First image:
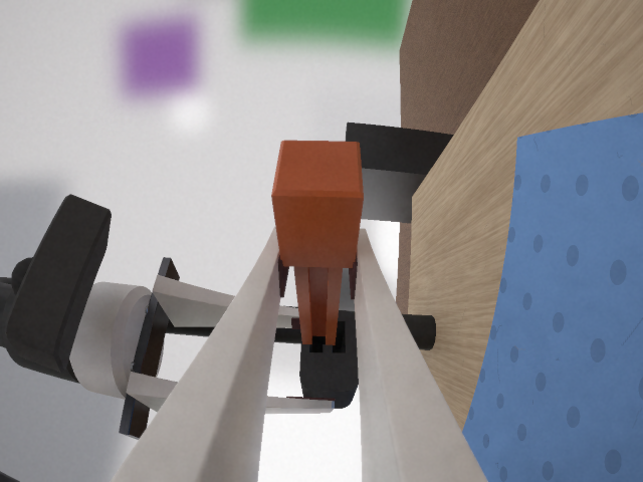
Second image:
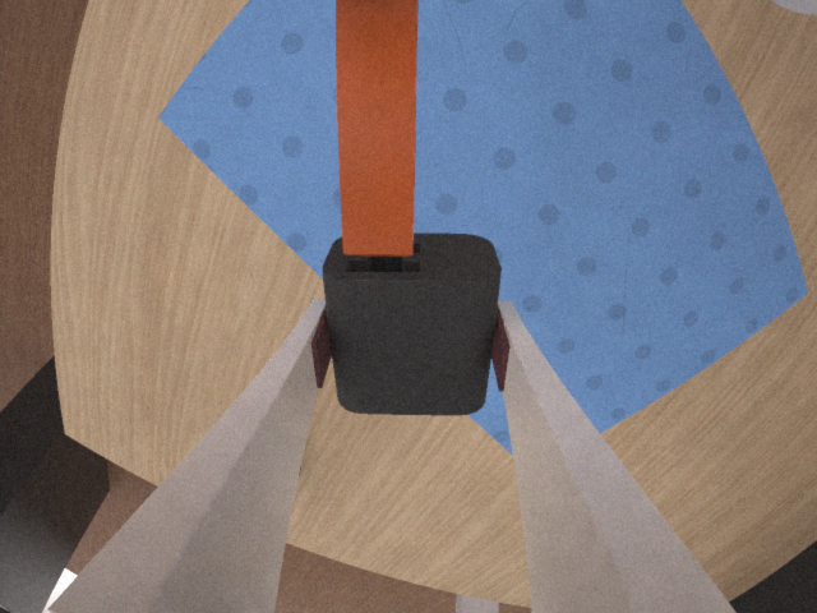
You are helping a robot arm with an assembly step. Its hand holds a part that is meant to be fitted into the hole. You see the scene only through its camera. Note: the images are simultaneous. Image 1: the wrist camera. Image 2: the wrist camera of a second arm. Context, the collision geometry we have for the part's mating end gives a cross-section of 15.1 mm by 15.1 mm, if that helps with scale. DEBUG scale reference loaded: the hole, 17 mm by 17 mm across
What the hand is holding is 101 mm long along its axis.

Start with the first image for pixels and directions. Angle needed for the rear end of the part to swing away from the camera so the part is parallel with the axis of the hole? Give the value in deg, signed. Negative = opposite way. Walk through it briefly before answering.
Leading end at [319, 330]
50 mm back along its center line: [319, 275]
If it were straight, that would be at [319, 273]
The difference has a component of 1.5 px closer to the camera
At about 2.34 px/mm, that's 1.5 / 2.34 = 0.6 mm
Its rear end leans asin(0.6 / 50) = 1° that way, so its leading end points farther from the camera
Answer: 1
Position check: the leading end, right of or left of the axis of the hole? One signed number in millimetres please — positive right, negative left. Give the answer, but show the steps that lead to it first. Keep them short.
Leading end at [319, 330], hole at [328, 336]
Gap along the axis ≈ 5.1 mm
Pushed straight in, it lands at [319, 334]
Its miss has a component of 8.8 px left
Scale that way ≈ 2.05 px/mm
Offset = 8.8 / 2.05 = 4.3 mm
Answer: -4.3
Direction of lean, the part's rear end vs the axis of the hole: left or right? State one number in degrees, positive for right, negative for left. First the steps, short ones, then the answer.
Leading end at [319, 330]
50 mm back along its center line: [319, 275]
If it were straight, that would be at [319, 273]
The difference has a component of 0.1 px left
At about 2.8 px/mm, that's 0.1 / 2.8 = 0.0 mm
Its rear end leans asin(0.0 / 50) = 0° that way
Answer: 0
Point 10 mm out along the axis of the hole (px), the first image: [328, 328]
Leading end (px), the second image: [380, 243]
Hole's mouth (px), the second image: [385, 255]
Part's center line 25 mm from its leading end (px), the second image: [379, 136]
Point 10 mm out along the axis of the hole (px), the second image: [384, 217]
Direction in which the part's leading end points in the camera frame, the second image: [-0.02, 0.84, 0.54]
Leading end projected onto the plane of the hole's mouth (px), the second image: [381, 263]
